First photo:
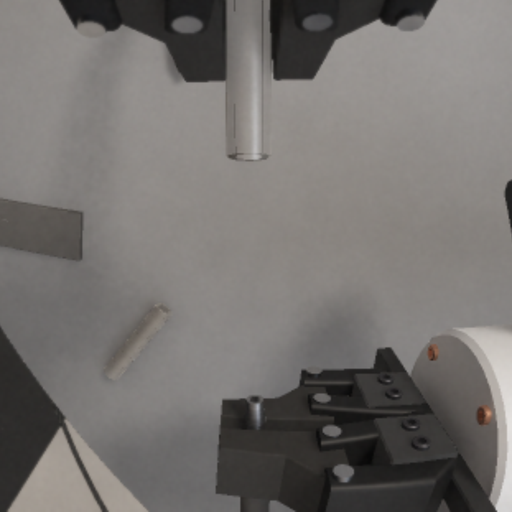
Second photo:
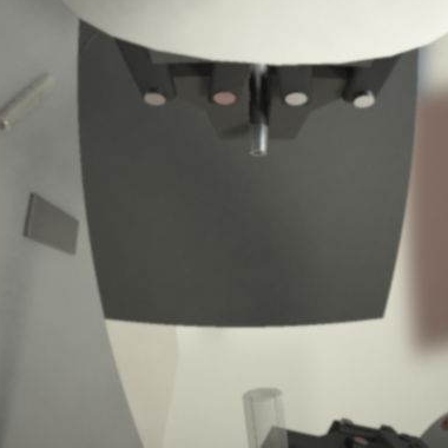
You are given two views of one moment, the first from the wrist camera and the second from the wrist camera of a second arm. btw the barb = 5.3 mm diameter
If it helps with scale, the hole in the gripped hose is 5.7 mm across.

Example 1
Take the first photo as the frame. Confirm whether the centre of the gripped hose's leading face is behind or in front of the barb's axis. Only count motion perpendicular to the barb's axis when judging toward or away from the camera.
In front
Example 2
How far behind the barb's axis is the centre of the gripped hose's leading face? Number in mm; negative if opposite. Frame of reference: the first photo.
-1.2
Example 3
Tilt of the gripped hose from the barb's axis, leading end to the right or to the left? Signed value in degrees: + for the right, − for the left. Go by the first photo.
-1
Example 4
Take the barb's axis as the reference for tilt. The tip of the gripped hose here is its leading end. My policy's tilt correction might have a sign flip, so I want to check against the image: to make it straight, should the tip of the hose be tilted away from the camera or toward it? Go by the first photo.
The tip should be tilted toward the camera.
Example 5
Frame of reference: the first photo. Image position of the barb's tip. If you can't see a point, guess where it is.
(255, 399)
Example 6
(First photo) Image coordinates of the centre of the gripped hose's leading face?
(248, 156)
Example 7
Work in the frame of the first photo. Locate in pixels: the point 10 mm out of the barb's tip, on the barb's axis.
(254, 365)
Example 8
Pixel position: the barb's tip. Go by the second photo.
(258, 153)
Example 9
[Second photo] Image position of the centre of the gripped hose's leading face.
(262, 393)
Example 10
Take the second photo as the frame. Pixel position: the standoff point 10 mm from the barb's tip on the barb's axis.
(258, 192)
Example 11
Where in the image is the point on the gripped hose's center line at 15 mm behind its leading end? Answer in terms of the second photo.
(268, 444)
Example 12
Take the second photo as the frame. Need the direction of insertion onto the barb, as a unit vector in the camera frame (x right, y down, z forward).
[0.00, -0.96, 0.29]
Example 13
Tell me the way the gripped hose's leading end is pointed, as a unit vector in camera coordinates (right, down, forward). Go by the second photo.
[-0.10, -0.95, 0.30]
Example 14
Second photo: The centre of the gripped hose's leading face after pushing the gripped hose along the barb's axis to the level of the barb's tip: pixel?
(262, 154)
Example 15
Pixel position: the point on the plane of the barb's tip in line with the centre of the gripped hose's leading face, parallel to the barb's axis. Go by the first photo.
(251, 402)
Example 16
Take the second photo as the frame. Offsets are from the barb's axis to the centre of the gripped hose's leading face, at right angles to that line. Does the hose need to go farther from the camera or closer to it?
Closer to the camera, by 0.9 mm.
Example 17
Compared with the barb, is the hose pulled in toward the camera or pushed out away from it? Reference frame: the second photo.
Pushed out
